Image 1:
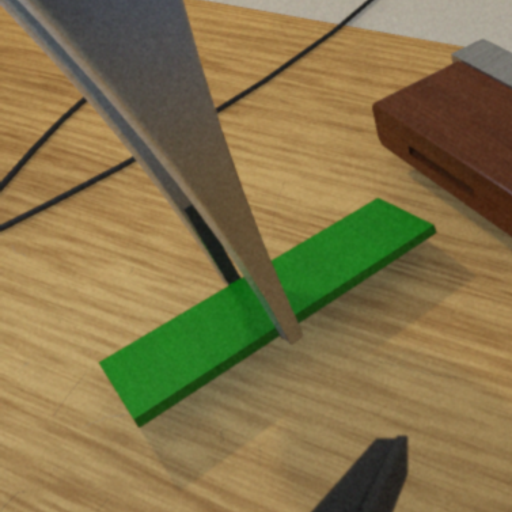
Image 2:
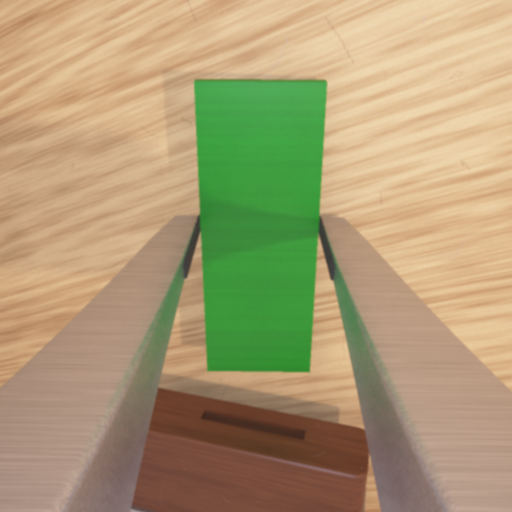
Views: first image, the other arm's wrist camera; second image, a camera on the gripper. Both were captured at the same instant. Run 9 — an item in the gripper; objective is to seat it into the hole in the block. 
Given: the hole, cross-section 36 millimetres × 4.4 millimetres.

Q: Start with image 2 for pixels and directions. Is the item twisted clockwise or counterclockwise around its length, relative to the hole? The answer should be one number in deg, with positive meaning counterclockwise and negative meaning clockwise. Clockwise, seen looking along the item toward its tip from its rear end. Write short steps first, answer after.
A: Across its tip, its midline runs from (207, 368) to (309, 369)
Matched to the hole, that would run from (210, 360) to (309, 378)
So it's rolled about 14° counterclockwise
Final answer: 14
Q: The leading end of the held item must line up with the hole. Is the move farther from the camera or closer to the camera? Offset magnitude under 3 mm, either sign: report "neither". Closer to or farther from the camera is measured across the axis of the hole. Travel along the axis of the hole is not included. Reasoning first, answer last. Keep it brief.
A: Image 2: tip at (258, 369), hole at (252, 424)
Image 1: tip at (406, 214), hole at (439, 170)
Let g be the gap along the axis, d the offset away from image 2's camera, and s the offset to the right in image 2
s ≈ 1.9 mm
In image 2 it looks 17.6 mm out along the axis: 0.69 g + 0.72 d - 0.01 s = 17.6
In image 1 it looks 6.9 mm across the axis (down is positive): 0.87 d - 0.49 s = 6.9
Solving: g = 16.1 mm, d = 9.0 mm
Final answer: closer
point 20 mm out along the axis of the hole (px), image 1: (392, 198)
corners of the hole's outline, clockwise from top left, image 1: (407, 144), (472, 189), (474, 199), (409, 154)
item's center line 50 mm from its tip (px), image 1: (274, 296)
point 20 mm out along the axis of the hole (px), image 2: (252, 378)
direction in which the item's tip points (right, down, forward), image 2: [0.00, 0.90, 0.43]
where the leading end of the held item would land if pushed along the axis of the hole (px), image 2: (258, 404)
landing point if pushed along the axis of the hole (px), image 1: (443, 191)
